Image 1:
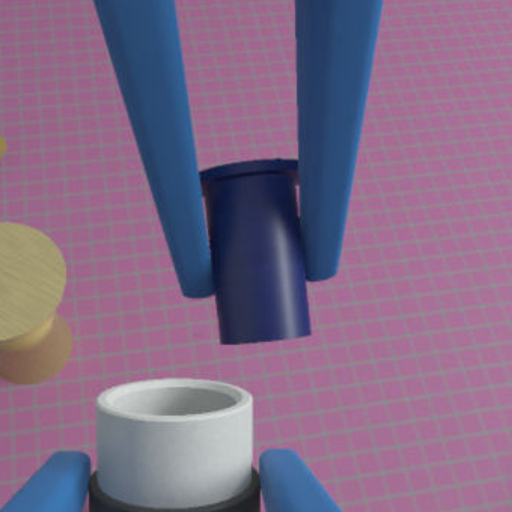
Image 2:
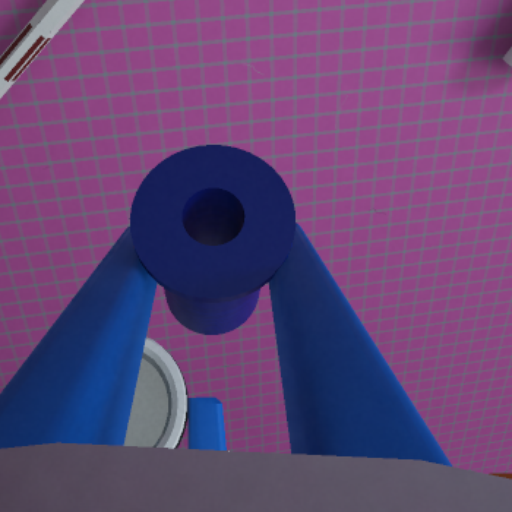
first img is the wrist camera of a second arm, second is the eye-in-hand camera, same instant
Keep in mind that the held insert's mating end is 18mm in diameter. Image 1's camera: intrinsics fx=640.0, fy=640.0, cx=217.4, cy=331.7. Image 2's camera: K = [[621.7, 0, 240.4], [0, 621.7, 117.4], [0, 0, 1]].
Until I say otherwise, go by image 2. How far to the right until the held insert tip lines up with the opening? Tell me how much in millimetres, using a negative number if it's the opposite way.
-16.6
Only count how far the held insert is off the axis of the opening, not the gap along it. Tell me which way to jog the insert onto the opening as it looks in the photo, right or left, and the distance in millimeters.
Left, 16.6 millimeters
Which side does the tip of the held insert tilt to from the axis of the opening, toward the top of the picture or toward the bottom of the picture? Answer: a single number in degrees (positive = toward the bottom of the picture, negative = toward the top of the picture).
7
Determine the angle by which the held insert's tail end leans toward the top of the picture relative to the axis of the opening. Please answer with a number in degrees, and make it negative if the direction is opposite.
7
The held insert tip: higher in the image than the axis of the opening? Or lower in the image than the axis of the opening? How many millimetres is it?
20.5 mm higher
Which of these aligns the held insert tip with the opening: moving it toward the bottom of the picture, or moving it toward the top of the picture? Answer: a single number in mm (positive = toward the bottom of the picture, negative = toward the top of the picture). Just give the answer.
20.5
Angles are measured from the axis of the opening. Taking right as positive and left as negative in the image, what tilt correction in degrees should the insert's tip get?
-7°
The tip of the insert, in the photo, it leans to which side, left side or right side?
right
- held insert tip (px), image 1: (265, 339)
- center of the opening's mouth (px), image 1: (174, 396)
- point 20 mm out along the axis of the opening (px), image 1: (173, 275)
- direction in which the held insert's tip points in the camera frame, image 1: [0.11, 0.99, 0.04]
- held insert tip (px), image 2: (212, 286)
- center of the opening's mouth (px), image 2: (114, 406)
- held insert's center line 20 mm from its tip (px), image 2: (213, 247)
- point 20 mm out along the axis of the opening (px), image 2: (111, 402)
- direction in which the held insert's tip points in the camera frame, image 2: [-0.04, 0.55, 0.84]
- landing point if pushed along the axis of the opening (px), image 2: (208, 292)
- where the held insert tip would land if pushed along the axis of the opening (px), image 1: (265, 369)
